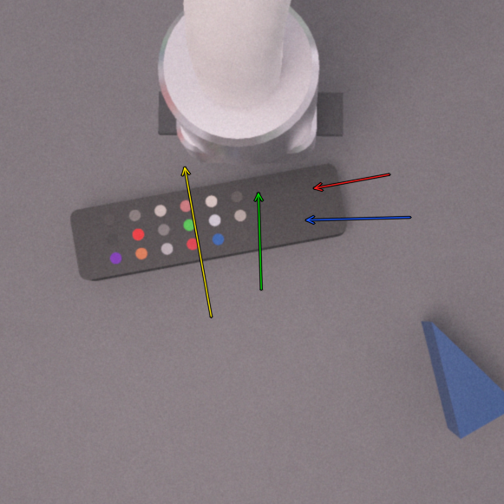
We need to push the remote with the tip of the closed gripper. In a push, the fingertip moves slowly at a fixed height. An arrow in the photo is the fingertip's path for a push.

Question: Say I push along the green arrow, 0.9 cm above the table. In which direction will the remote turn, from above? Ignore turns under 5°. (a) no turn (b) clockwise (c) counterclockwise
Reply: c
